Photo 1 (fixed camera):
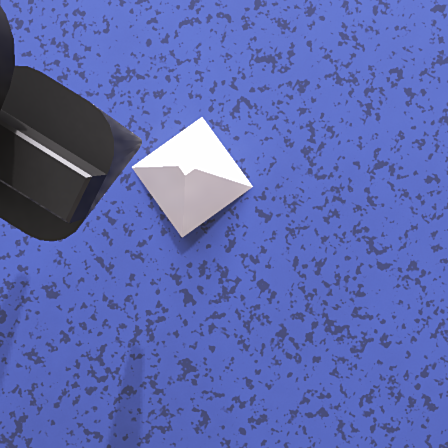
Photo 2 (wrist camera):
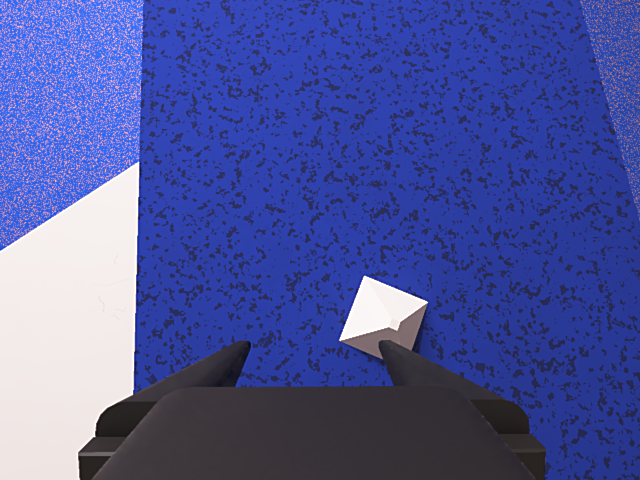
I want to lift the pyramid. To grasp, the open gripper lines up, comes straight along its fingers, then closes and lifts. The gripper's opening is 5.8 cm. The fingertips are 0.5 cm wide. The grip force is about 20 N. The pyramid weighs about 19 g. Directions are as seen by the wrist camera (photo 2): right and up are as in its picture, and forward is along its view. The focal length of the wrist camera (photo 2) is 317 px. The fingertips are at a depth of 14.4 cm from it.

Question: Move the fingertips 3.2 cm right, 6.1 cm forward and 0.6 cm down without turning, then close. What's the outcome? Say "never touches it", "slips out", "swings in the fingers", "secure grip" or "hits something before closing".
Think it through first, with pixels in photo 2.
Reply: Open fingertips: (321, 323) and (411, 323)
Their height above the table: 0.3 cm
Way in: a finger hits the pyramid at (413, 324).
Answer: hits something before closing
